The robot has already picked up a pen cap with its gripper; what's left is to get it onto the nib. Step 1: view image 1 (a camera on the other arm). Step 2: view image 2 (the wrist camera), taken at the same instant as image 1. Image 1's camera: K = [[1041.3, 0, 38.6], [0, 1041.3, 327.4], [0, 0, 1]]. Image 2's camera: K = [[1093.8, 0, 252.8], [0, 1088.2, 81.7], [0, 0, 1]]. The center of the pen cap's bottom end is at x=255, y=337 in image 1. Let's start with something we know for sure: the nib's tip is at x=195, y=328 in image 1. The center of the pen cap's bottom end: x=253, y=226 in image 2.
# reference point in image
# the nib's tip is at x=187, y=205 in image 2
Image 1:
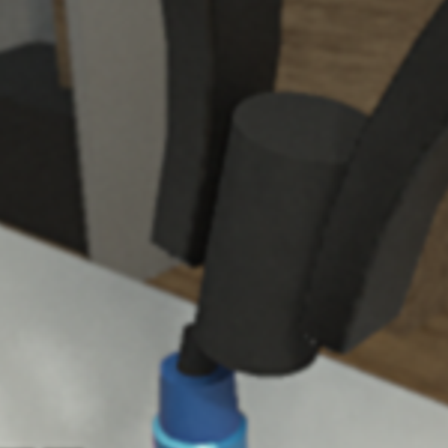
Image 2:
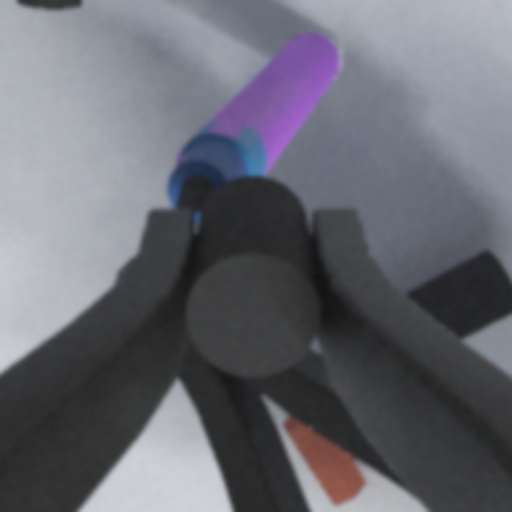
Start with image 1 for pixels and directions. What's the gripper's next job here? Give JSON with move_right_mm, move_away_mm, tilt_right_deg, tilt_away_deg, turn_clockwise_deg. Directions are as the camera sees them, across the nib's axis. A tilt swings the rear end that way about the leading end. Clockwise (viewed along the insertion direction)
{"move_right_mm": -8.4, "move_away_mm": 8.6, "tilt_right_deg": -11, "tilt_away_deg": 8, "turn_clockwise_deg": 0}
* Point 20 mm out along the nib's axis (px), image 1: x=189, y=202
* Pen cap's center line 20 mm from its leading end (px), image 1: x=286, y=213
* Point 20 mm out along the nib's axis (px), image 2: x=146, y=251
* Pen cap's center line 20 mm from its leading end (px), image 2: x=253, y=277
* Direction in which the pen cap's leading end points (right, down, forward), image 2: [0.00, -0.23, 0.97]
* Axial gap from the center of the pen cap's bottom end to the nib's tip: 3 mm
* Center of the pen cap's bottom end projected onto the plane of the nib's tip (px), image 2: x=258, y=219
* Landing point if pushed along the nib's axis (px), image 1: x=255, y=357
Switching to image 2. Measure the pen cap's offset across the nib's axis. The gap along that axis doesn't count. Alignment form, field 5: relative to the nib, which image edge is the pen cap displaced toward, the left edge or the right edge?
Right edge
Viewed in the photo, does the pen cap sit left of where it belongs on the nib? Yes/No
No
